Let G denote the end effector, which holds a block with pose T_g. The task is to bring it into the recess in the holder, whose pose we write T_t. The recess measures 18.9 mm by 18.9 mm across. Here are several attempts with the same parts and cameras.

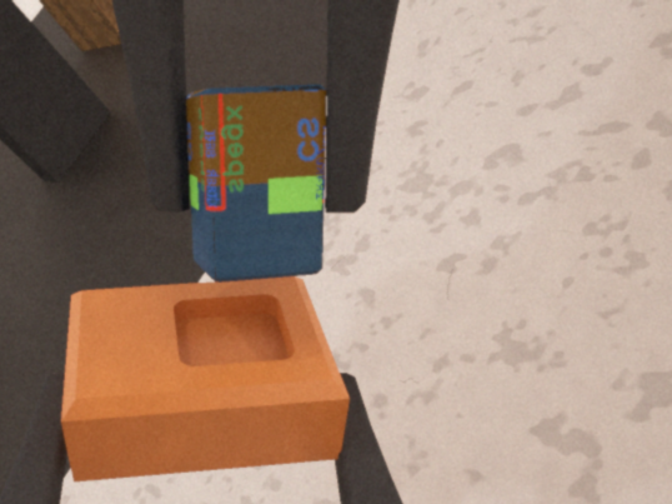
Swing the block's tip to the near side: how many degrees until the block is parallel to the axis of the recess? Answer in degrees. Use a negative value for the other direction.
-19.5
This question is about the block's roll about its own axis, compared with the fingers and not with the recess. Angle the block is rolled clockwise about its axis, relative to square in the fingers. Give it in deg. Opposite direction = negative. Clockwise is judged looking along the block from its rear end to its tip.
-31.7
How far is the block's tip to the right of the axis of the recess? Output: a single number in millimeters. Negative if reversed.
3.6
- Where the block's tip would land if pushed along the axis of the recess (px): [252, 330]
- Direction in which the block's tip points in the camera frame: [0.04, 0.94, 0.35]

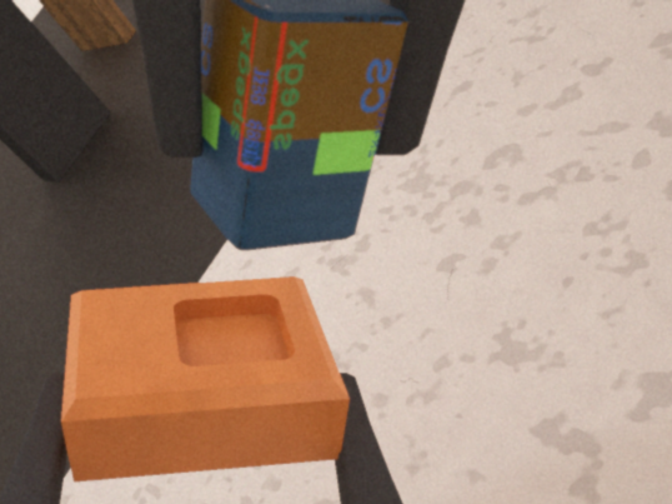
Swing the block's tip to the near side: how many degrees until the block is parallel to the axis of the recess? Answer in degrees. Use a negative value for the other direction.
-1.3
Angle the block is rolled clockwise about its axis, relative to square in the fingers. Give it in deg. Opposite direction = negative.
-21.6
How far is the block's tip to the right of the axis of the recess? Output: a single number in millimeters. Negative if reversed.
5.1
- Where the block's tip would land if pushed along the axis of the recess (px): [261, 372]
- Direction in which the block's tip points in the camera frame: [-0.09, 0.77, 0.63]
